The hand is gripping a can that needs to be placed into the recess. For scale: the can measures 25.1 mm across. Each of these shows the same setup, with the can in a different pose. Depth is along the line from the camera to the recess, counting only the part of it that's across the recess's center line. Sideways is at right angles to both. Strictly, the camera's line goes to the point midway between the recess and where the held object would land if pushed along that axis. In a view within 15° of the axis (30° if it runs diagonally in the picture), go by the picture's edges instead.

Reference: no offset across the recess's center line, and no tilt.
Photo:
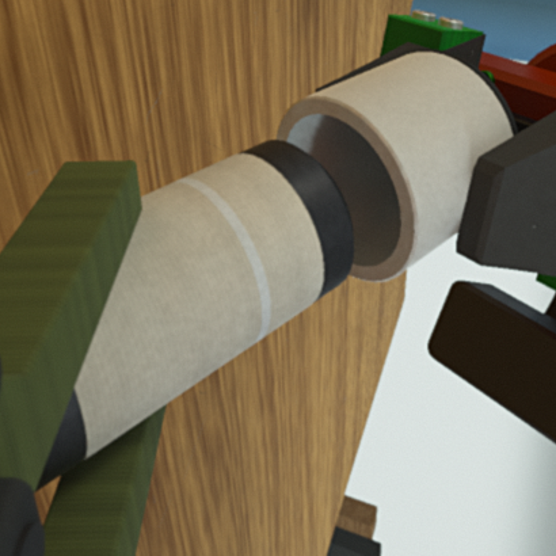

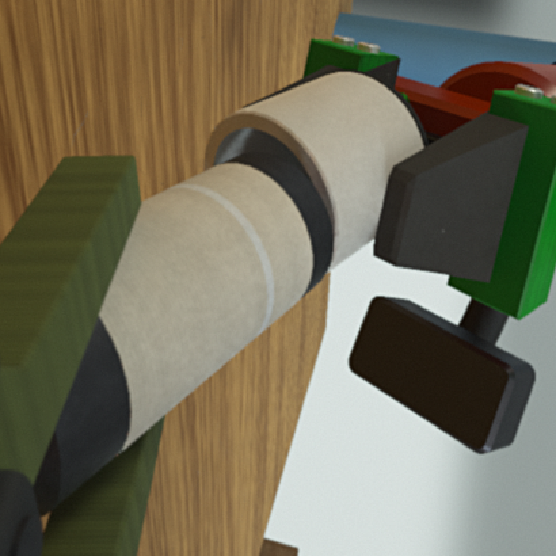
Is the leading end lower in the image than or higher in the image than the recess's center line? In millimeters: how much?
Lower, 3.8 mm
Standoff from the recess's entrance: 3.1 mm

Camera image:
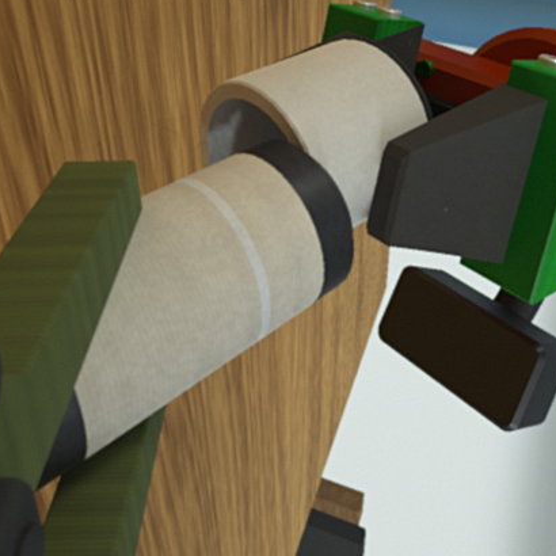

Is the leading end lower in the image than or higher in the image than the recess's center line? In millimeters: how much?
Lower, 9.1 mm

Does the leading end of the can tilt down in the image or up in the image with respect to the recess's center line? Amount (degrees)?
0°
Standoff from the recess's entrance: 0.1 mm

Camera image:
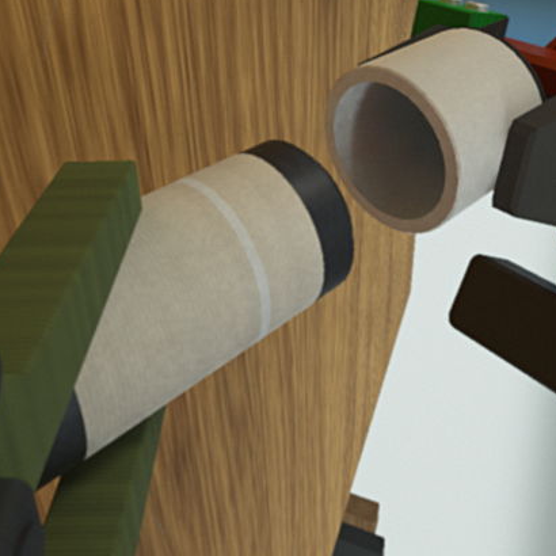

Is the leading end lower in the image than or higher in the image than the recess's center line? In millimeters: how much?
Lower, 2.0 mm

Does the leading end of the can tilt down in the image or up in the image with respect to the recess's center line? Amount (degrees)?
0°
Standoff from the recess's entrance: 23.4 mm

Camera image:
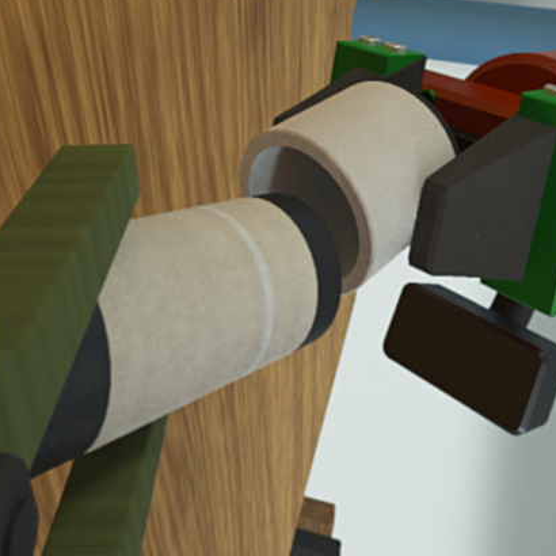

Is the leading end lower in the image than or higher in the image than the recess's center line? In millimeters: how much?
Lower, 6.0 mm

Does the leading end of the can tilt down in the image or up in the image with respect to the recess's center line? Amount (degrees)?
Down, 12°
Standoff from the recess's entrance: 9.8 mm
